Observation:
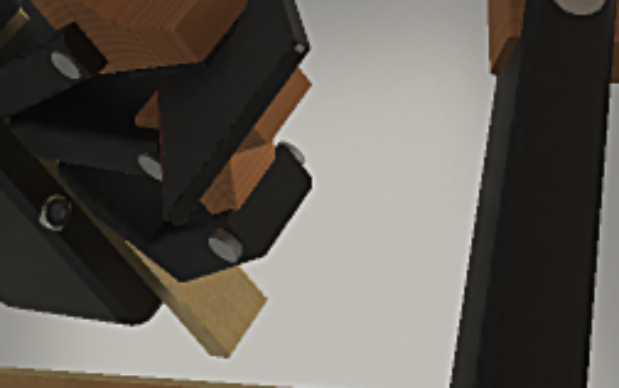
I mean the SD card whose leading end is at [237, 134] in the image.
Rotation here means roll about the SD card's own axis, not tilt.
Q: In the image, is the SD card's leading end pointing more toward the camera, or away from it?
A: Toward

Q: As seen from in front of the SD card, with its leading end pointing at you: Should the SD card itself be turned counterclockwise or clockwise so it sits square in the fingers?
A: Clockwise

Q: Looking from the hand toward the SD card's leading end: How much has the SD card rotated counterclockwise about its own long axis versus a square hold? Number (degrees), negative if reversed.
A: -18
